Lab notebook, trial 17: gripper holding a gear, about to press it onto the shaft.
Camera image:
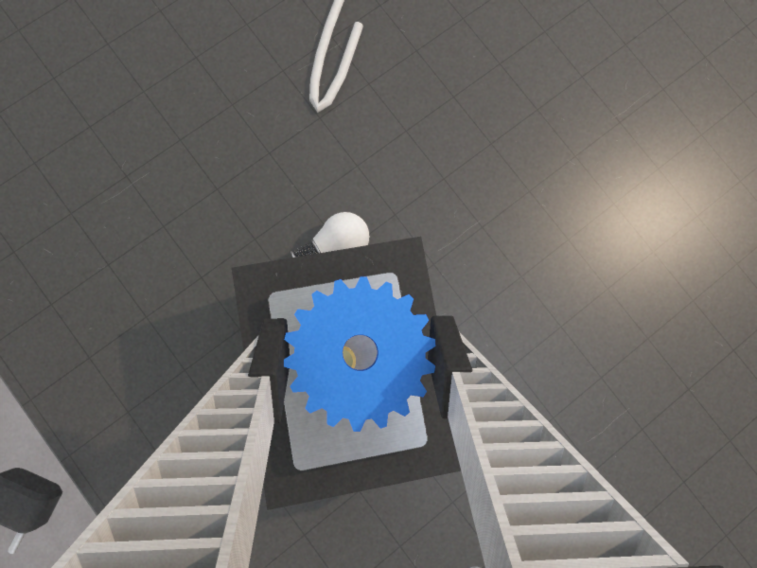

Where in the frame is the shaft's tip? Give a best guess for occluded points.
(341, 361)

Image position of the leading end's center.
(359, 352)

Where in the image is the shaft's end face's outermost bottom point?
(340, 373)

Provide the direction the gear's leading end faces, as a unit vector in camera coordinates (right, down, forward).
[-0.05, 0.12, 0.99]

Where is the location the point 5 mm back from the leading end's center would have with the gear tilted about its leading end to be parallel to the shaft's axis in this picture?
(360, 352)

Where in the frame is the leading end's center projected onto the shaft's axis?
(340, 362)

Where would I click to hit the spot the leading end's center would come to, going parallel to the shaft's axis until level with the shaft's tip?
(359, 352)

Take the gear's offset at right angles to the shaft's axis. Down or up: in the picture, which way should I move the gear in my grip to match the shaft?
down

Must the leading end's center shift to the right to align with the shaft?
No

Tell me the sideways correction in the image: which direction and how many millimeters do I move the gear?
Left, 6.6 mm

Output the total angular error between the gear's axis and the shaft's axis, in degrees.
0
